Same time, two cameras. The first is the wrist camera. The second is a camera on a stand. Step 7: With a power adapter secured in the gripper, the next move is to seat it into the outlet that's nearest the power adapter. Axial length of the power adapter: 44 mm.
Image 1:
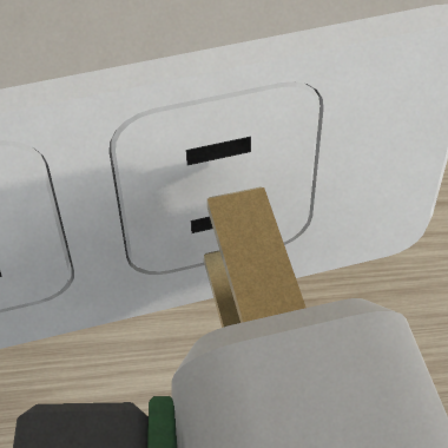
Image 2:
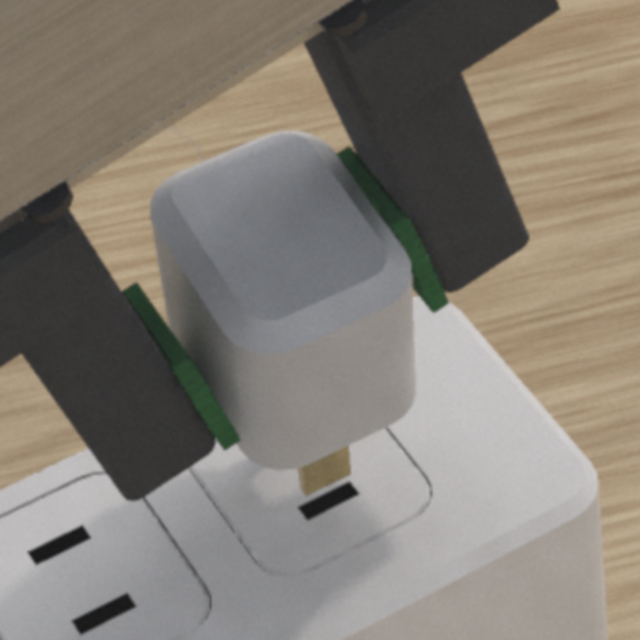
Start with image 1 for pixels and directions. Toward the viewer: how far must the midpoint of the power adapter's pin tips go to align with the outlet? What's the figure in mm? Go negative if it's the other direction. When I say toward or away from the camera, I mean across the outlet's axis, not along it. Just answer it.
0.5

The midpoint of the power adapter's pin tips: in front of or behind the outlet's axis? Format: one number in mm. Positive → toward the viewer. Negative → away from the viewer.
-0.5

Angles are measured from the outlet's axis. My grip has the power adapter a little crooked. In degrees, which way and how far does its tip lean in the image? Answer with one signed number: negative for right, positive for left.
-2°

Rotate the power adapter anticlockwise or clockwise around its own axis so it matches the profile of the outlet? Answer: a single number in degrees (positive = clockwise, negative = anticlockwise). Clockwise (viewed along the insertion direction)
-1

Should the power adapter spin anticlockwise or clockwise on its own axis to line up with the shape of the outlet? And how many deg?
Anticlockwise, 1 deg

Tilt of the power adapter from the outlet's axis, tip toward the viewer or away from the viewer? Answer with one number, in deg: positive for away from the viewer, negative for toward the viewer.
-8

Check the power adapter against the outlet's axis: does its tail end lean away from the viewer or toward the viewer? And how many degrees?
Away, 8 deg

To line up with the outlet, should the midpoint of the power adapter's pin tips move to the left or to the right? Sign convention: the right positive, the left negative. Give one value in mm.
0.1
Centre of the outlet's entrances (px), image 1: (219, 187)
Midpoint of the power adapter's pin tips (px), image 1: (231, 223)
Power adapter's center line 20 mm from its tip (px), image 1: (285, 397)
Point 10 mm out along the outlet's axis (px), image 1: (244, 256)
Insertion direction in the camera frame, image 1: [-0.24, -0.67, 0.70]
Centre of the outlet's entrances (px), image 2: (304, 468)
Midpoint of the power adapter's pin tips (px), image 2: (301, 445)
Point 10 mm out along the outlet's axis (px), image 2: (294, 415)
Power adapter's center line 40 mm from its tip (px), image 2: (280, 247)
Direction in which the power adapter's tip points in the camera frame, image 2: [-0.05, 0.60, 0.80]
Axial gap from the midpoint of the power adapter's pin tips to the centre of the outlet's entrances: 4.9 mm
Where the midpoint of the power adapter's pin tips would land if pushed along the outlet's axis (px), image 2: (306, 471)
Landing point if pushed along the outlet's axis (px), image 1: (219, 190)

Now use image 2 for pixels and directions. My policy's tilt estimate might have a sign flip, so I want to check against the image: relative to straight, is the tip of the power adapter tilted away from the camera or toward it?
The tip is tilted away from the camera.

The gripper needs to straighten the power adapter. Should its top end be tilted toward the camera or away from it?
away
